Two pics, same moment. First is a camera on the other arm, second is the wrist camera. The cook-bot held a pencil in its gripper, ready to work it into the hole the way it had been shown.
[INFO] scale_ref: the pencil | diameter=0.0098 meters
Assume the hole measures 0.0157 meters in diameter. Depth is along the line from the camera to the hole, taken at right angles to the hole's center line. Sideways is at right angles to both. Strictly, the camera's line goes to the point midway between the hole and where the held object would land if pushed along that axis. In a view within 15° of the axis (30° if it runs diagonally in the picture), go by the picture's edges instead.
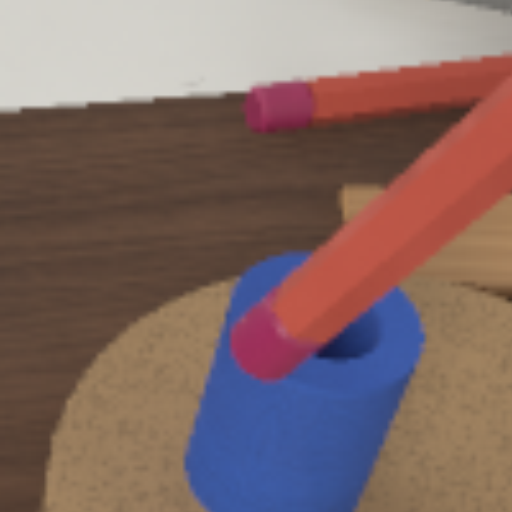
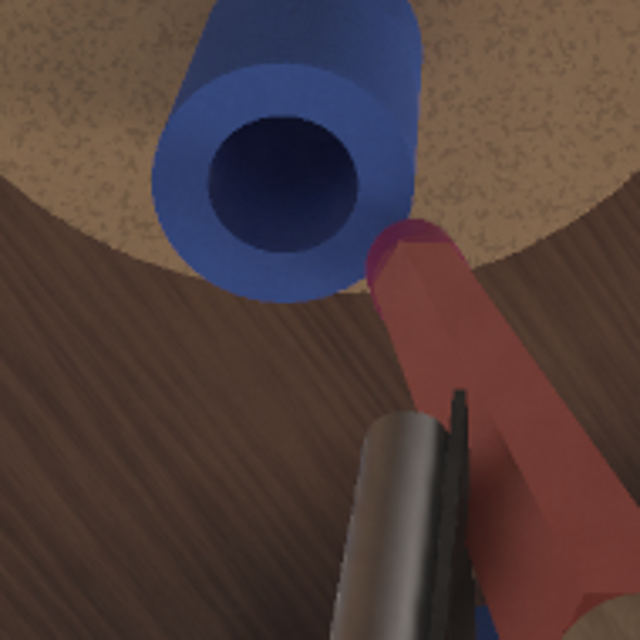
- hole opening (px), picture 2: (283, 185)
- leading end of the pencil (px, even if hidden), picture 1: (257, 352)
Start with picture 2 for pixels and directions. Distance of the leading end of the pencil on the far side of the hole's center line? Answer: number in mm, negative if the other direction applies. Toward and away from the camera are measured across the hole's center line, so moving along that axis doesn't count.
5.7
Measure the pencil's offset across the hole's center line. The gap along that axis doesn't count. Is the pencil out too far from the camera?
Yes
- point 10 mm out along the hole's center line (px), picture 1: (345, 268)
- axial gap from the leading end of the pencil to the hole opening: 3.0 mm
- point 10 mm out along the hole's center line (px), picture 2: (271, 235)
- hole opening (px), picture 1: (326, 319)
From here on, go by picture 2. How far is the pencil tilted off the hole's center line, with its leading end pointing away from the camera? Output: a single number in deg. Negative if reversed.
21.7
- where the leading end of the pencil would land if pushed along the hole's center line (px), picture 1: (252, 367)
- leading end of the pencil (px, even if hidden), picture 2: (411, 266)
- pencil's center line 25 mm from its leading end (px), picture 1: (363, 261)
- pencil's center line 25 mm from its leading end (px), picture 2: (438, 316)
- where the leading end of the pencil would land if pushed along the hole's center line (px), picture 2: (412, 250)
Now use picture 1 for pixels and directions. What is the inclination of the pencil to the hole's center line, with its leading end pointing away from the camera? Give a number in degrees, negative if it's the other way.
7.3
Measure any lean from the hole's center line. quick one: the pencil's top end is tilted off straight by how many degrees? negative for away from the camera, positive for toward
+7.3°
